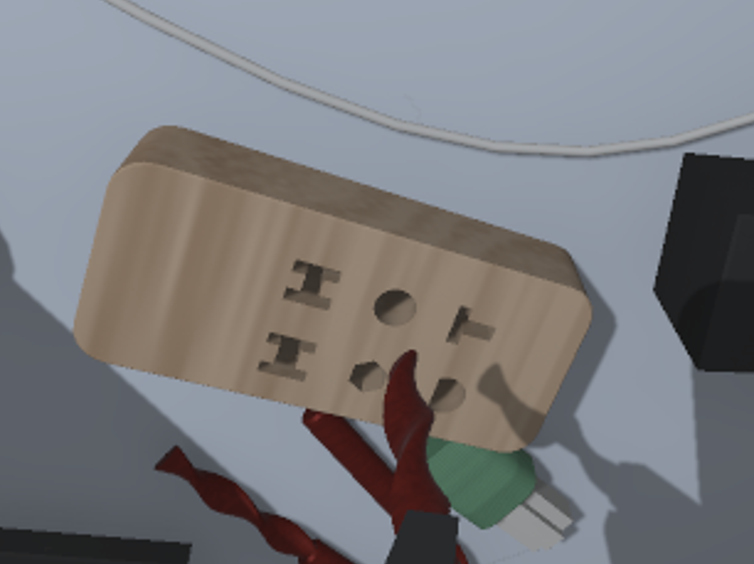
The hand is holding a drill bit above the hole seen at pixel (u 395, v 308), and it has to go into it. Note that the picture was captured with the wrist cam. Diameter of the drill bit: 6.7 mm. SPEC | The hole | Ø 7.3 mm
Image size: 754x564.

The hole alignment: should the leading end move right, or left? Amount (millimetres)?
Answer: 1.0 mm left
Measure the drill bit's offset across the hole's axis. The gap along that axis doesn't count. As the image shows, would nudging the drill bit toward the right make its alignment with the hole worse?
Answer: Yes
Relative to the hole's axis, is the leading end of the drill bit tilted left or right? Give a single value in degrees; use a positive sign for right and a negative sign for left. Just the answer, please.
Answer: -3
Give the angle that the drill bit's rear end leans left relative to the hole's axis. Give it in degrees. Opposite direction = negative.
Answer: -3
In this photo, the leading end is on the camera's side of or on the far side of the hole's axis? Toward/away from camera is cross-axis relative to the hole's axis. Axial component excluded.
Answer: Camera's side
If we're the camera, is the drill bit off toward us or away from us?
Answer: toward us
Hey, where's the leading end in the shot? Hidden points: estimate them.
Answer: [402, 367]
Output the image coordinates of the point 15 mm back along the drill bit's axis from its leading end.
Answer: [411, 434]
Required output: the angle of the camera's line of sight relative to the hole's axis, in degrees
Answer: 29
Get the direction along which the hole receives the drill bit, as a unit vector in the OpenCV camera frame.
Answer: [-0.18, -0.43, 0.89]
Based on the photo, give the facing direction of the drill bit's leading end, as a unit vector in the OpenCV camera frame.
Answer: [-0.24, -0.43, 0.87]
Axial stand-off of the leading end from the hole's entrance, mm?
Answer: 29.9 mm
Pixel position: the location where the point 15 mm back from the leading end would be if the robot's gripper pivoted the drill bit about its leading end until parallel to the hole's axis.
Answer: [404, 434]
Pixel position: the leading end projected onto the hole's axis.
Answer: [396, 410]
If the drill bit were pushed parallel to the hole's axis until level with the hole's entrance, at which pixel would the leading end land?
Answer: [400, 270]
